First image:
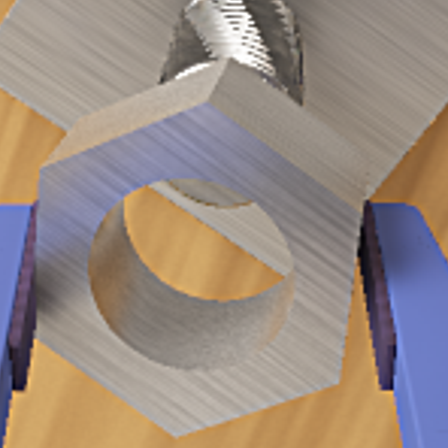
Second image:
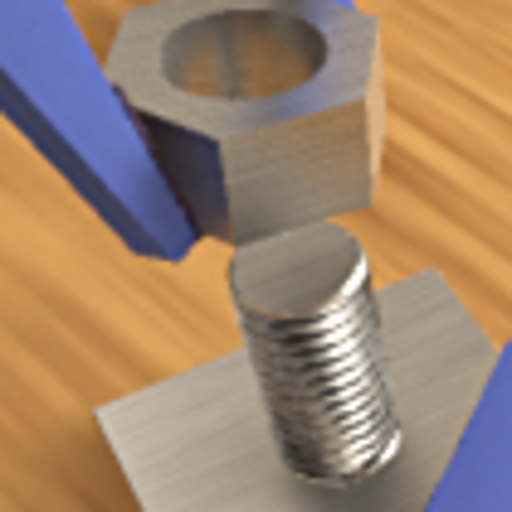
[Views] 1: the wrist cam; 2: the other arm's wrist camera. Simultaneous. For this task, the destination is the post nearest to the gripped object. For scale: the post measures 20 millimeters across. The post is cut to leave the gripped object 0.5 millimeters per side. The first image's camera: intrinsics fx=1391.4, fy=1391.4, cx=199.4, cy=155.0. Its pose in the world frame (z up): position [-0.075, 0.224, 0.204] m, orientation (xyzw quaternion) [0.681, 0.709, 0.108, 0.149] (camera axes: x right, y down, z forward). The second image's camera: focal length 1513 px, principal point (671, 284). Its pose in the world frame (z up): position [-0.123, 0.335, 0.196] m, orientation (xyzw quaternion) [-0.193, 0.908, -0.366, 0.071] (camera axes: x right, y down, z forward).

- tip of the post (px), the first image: (225, 137)
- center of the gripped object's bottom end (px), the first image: (216, 214)
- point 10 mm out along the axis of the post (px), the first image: (221, 167)
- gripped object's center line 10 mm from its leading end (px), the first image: (201, 249)
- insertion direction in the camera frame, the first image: [0.06, -0.35, 0.93]
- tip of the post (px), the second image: (296, 263)
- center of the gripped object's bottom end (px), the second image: (257, 160)
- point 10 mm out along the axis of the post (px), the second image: (283, 212)
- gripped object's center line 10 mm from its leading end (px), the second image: (249, 98)
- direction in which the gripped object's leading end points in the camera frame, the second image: [-0.07, 0.75, 0.66]
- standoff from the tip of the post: 19 mm
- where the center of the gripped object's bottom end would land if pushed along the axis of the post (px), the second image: (282, 258)
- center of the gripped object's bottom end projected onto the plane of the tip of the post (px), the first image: (224, 155)

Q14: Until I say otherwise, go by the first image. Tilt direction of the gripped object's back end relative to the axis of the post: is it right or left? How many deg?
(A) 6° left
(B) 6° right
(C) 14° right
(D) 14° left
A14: A

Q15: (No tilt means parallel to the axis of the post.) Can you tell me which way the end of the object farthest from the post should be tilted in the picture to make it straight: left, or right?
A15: Right

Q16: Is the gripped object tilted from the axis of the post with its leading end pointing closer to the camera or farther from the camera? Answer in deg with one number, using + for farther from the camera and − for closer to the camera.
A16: +1

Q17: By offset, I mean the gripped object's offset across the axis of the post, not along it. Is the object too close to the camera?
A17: No.

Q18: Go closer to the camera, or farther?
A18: Closer.

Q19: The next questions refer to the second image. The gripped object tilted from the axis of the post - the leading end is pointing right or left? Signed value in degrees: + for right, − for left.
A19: -5

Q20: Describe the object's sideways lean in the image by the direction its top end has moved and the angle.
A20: Right, 5°
